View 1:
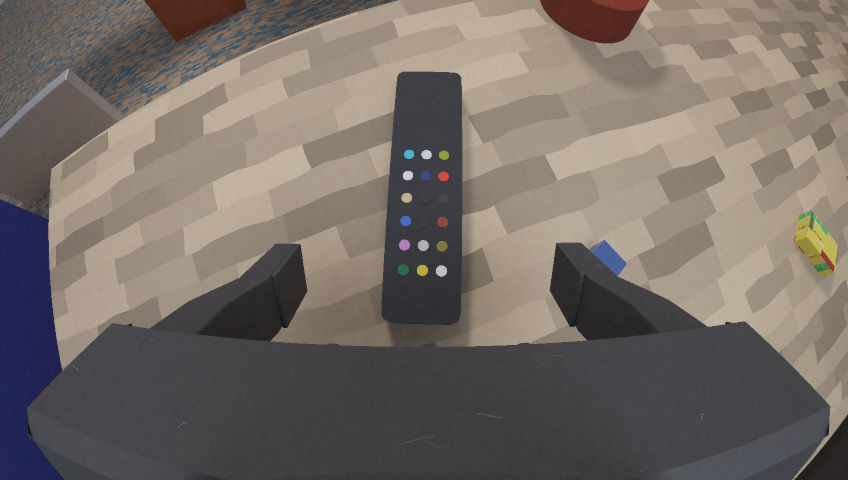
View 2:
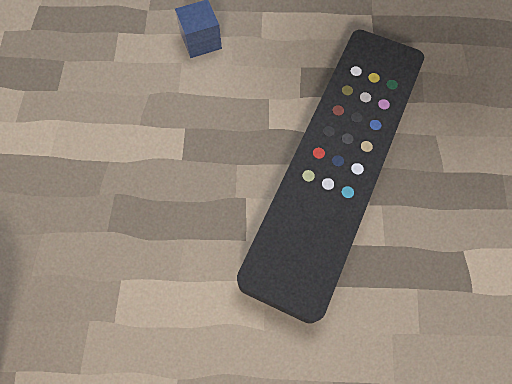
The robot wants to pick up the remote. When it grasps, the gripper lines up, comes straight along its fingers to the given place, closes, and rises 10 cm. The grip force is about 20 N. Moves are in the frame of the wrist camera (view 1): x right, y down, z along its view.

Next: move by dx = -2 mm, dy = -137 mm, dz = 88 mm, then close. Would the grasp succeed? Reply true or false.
false
